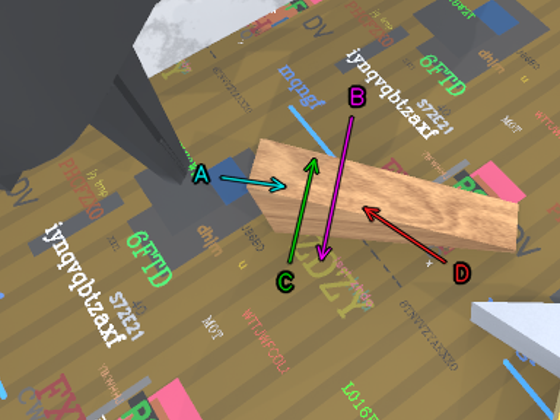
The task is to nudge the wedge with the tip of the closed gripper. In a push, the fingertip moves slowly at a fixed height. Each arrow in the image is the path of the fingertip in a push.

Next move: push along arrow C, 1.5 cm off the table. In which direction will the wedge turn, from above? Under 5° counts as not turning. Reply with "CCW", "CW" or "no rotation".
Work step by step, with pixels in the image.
The push goes from (289, 262) to (314, 160).
In the image, it goes mostly up.
The center of mass is at (359, 202).
The push's line passes left of the center of mass.
Pushing up, left of the center of mass, turns it clockwise.
Answer: CW
